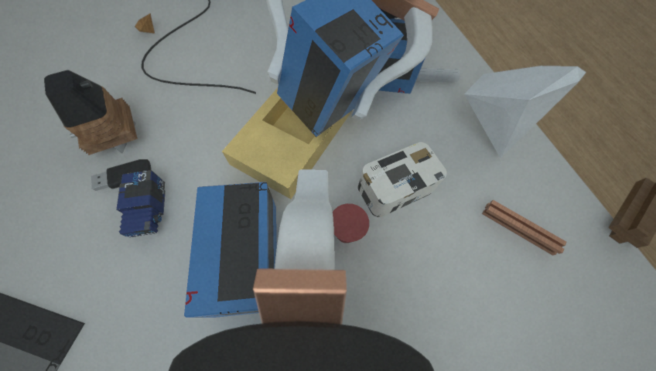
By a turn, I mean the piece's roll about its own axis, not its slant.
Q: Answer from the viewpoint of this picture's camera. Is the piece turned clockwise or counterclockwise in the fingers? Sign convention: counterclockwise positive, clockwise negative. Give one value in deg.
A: -29
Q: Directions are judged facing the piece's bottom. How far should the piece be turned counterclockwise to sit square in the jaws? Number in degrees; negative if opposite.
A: -29
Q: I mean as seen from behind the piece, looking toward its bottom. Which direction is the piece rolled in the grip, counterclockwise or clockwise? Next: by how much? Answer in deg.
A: Clockwise, 29°
